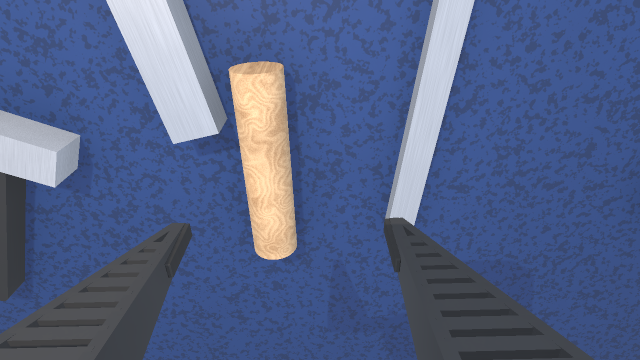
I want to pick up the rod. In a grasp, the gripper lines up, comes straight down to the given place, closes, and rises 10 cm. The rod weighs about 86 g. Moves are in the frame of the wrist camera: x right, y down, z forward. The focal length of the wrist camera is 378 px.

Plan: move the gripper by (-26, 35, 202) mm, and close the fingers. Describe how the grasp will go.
It's held firmly, and lifts cleanly.

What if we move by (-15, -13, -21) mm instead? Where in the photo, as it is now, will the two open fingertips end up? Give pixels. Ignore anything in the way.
(102, 187) and (337, 182)

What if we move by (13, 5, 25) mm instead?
(249, 233) and (408, 229)

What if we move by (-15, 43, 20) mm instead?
(169, 340) and (334, 336)

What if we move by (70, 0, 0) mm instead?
(416, 229) and (608, 224)
